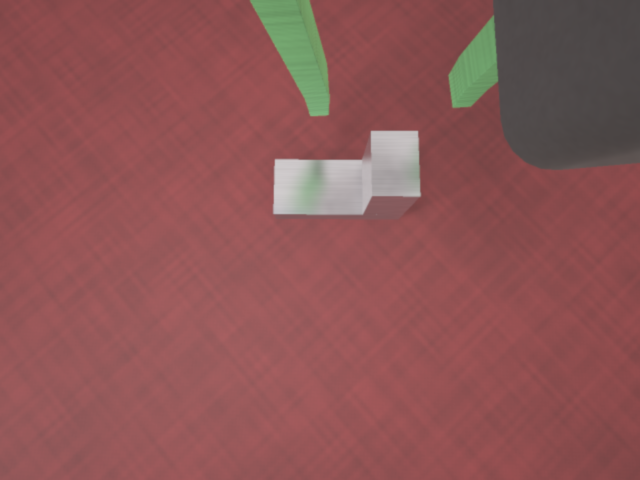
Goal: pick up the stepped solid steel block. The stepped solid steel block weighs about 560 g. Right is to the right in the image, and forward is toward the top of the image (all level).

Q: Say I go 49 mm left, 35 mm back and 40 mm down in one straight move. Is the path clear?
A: No.
